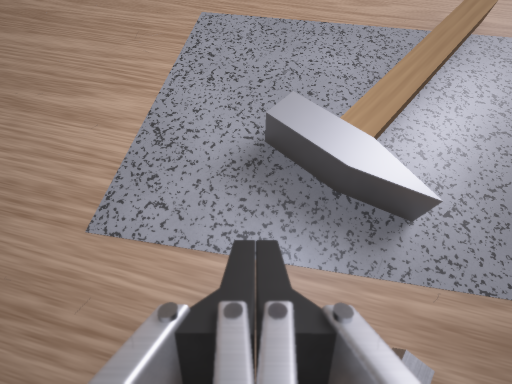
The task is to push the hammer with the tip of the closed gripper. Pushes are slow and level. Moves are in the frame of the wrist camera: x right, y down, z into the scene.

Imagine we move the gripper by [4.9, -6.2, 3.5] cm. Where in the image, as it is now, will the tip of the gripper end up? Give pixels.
[348, 129]

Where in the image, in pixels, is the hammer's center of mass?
[346, 134]

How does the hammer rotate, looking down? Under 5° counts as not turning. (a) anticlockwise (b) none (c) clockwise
b

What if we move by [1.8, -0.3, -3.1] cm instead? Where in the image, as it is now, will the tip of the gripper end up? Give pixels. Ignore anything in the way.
[324, 291]

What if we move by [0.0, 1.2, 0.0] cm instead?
[255, 298]

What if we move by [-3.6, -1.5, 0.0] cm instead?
[162, 227]

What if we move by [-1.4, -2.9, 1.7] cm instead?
[224, 192]

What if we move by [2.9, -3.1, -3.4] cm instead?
[373, 185]
